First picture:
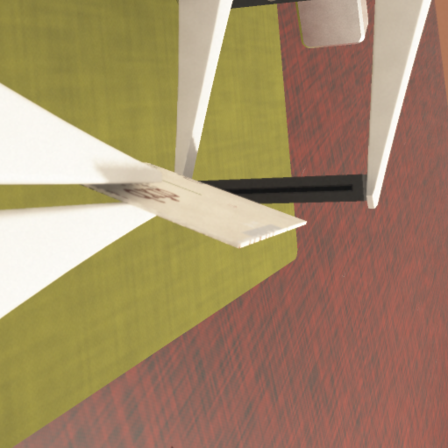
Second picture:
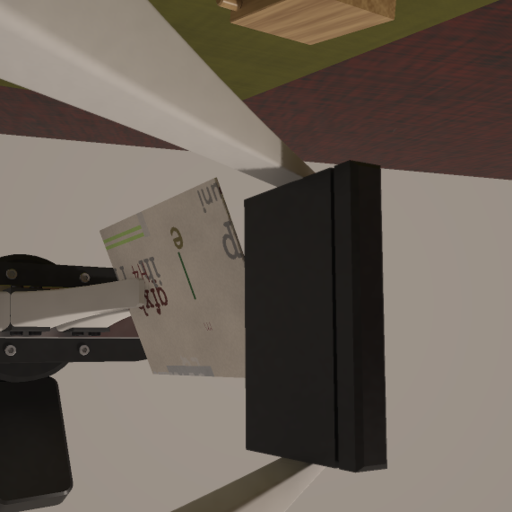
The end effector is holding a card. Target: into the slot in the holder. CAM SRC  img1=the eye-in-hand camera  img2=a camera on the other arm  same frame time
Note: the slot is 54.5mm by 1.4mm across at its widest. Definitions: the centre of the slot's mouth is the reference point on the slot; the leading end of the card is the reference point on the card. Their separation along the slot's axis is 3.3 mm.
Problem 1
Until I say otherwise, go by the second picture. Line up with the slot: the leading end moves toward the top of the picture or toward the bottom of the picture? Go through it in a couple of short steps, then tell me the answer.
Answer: Leading end at (251, 280), slot at (259, 323)
Gap along the axis ≈ 3.3 mm
Pushed straight in, it lands at (258, 279)
Its miss has a component of 44.1 px toward the top of the picture
Scale that way ≈ 4.03 px/mm
Offset = 44.1 / 4.03 = 10.9 mm
=> Down

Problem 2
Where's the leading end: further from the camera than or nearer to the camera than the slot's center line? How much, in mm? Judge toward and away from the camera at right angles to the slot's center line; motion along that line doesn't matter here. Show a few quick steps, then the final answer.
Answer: Leading end at (251, 280), slot at (259, 323)
Gap along the axis ≈ 3.3 mm
Pushed straight in, it lands at (258, 279)
Its miss has a component of 5.1 px further from the camera
Scale that way ≈ 3.43 px/mm
Offset = 5.1 / 3.43 = 1.5 mm
=> 1.5 mm further

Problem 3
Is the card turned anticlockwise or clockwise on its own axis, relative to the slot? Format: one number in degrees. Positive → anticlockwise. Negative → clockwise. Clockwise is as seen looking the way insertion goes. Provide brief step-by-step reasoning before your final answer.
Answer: Across its leading end, its midline runs from (217, 182) to (284, 373)
Matched to the slot, that would run from (250, 180) to (252, 382)
So it's rolled about 22° clockwise
=> -22

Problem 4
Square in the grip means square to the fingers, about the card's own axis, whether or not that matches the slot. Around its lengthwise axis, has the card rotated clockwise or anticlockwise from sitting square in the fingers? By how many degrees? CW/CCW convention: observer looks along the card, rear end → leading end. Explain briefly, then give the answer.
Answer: Across its leading end, its midline runs from (217, 182) to (284, 373)
Square in the fingers, that would run from (250, 180) to (252, 382)
So it's rolled about 22° clockwise
=> 22° clockwise
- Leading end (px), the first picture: (223, 191)
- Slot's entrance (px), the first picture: (260, 191)
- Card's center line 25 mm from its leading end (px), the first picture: (200, 193)
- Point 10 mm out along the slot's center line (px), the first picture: (253, 191)
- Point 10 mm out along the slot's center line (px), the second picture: (239, 325)
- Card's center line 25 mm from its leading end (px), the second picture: (206, 288)
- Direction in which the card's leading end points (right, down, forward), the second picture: [0.54, -0.07, -0.84]
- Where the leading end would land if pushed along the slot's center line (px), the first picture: (226, 191)

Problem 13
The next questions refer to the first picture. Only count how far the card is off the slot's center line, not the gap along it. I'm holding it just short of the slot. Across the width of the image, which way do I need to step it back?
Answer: To the right.

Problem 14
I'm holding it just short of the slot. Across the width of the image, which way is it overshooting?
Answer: To the left.

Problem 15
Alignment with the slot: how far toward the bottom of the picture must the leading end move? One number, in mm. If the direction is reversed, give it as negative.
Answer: -0.3
